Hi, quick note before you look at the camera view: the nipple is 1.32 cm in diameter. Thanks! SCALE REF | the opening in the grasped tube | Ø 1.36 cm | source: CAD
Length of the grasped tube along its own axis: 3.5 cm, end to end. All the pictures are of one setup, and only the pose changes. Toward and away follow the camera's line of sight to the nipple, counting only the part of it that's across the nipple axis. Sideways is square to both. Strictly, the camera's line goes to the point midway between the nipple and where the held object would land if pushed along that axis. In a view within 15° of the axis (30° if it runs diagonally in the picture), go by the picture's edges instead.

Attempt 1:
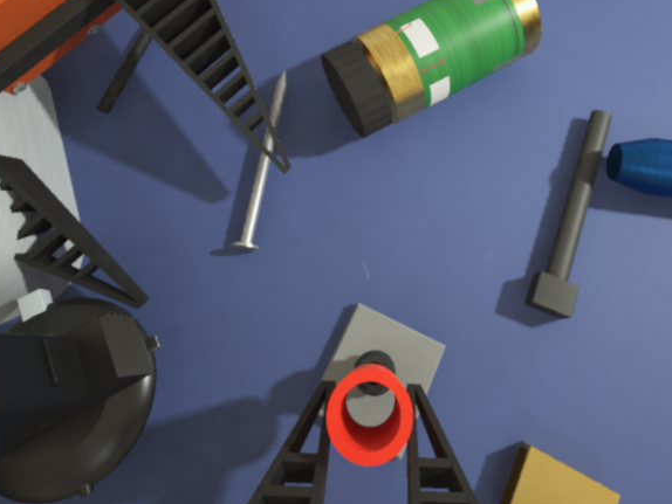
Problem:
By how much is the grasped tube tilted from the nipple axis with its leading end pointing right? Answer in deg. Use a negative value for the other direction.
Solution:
-2
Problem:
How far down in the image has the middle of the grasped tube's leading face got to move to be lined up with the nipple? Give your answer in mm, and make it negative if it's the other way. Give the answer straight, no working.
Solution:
-6
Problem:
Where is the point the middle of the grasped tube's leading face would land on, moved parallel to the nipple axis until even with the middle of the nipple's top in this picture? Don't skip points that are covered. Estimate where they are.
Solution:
[371, 397]
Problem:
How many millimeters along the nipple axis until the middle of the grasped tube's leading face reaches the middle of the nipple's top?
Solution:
Unclear when looking along the axis: roughly 0 to 10 mm. A look from the side would settle it.

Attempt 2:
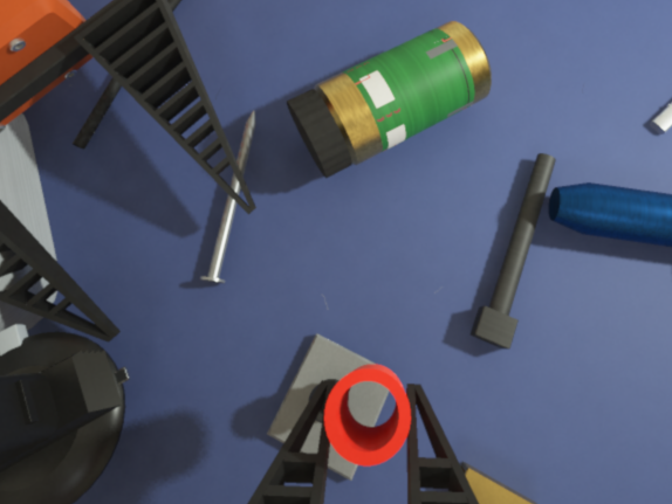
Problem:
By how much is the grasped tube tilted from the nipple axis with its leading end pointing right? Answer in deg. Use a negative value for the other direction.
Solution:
1
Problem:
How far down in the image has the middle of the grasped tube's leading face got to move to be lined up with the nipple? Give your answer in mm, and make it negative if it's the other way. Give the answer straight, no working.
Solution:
4
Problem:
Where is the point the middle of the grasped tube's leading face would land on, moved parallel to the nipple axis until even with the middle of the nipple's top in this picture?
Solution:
[372, 391]
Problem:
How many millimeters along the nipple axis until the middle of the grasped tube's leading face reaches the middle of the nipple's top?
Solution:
Unclear when looking along the axis: roughly 11 to 30 mm. A look from the side would settle it.

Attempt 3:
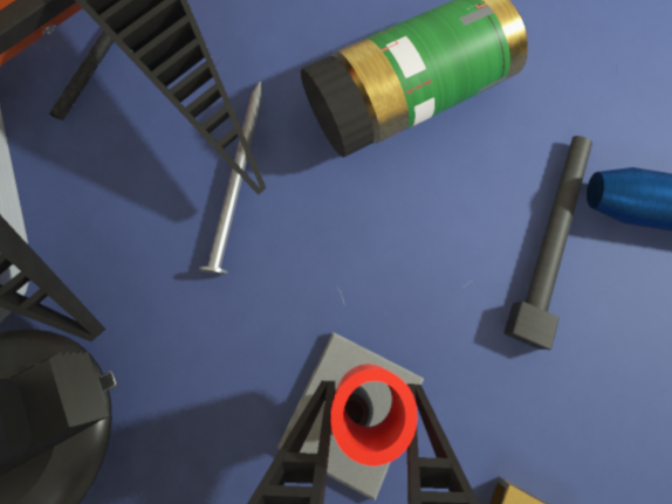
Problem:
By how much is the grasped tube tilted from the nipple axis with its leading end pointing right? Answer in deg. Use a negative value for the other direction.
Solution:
0
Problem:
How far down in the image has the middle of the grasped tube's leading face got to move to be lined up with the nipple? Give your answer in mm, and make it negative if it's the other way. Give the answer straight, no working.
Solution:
4
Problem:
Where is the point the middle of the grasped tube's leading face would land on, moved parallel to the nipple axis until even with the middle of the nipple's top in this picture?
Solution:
[367, 398]
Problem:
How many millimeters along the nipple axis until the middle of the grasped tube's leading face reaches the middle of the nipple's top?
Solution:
Unclear when looking along the axis: roughly 0 to 6 mm. A look from the side would settle it.

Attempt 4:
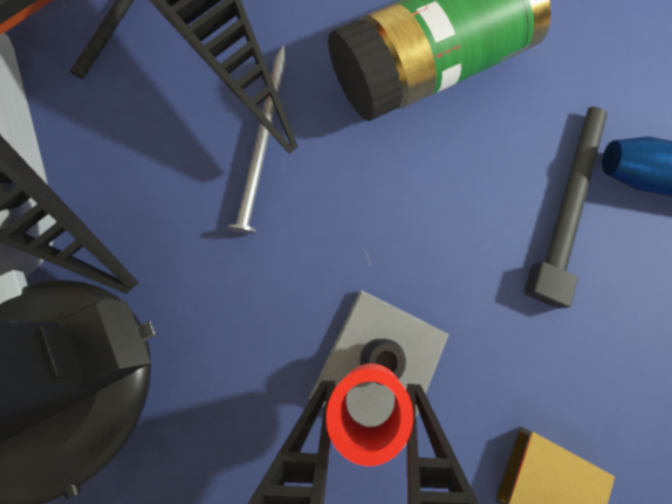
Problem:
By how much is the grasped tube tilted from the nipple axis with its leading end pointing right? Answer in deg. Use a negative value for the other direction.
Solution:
6
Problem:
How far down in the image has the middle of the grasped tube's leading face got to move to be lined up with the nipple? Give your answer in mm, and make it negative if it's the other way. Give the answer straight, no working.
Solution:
-10
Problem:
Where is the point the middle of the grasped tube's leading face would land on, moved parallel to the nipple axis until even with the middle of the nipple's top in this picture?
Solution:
[369, 398]
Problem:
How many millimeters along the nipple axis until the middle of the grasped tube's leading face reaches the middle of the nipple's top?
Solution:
Unclear when looking along the axis: roughly 0 to 5 mm. A look from the side would settle it.

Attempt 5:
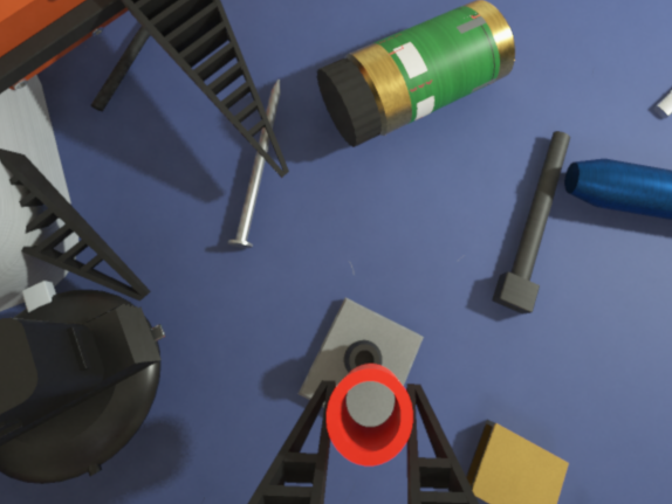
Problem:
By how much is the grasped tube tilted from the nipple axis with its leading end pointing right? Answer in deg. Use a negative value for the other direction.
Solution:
5
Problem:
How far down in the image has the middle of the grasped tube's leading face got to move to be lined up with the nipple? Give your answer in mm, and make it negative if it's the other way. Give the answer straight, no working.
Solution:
-10
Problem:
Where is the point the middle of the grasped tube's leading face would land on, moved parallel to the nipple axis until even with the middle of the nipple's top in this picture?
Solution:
[364, 391]
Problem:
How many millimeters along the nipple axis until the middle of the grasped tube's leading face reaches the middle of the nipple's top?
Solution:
Unclear when looking along the axis: roughly 10 to 28 mm. A look from the side would settle it.

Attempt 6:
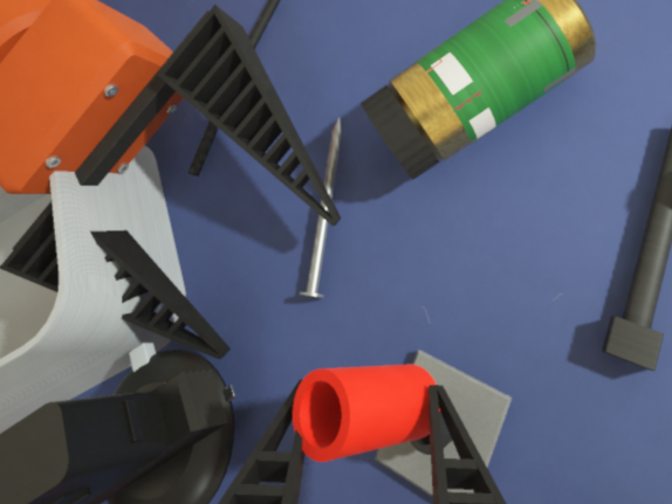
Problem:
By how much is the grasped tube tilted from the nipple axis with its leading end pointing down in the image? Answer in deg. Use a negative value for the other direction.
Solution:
9
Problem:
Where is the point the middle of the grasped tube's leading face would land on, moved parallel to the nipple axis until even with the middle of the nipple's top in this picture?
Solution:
[424, 396]
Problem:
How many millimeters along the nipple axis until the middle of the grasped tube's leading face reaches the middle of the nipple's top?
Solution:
14 mm

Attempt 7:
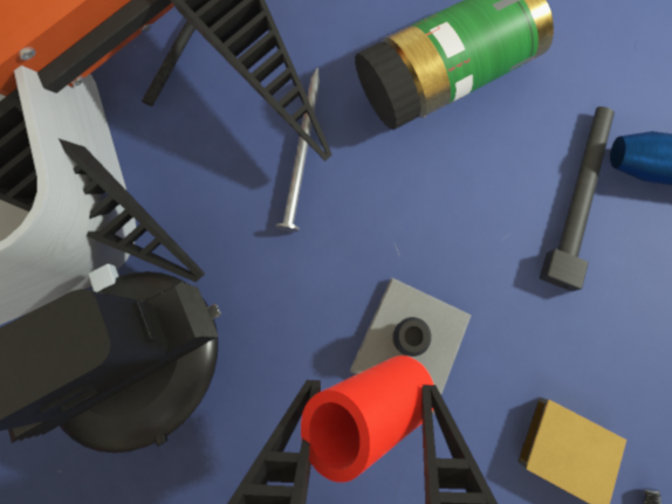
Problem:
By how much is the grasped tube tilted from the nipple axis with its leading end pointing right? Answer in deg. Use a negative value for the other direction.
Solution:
30
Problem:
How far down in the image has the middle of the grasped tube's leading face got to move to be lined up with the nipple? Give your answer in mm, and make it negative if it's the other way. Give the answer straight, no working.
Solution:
-15
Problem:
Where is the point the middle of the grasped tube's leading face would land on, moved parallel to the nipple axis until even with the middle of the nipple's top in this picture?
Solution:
[400, 383]
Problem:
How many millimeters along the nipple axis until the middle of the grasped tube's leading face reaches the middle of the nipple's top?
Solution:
Unclear when looking along the axis: roughly 9 to 28 mm. A look from the side would settle it.

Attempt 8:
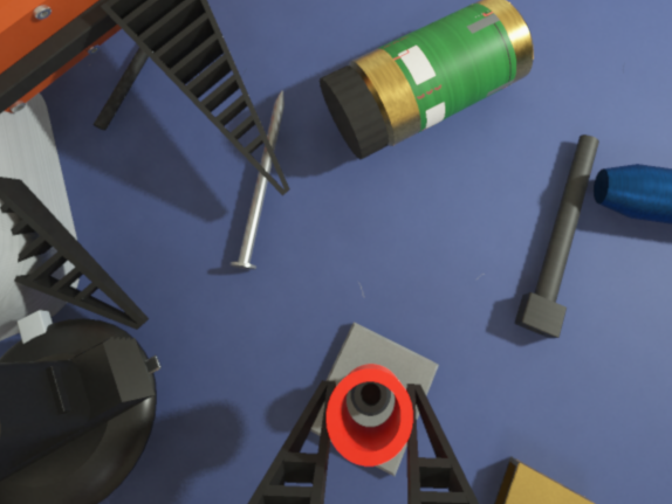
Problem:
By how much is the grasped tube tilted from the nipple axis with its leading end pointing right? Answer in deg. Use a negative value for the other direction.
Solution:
0
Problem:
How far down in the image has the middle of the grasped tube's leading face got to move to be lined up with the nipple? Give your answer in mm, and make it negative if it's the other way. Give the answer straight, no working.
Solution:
0
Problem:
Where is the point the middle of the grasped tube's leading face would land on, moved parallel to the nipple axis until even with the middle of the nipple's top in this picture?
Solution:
[370, 394]
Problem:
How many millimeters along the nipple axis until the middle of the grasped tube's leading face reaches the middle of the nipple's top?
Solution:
Unclear when looking along the axis: roughly 0 to 18 mm. A look from the side would settle it.
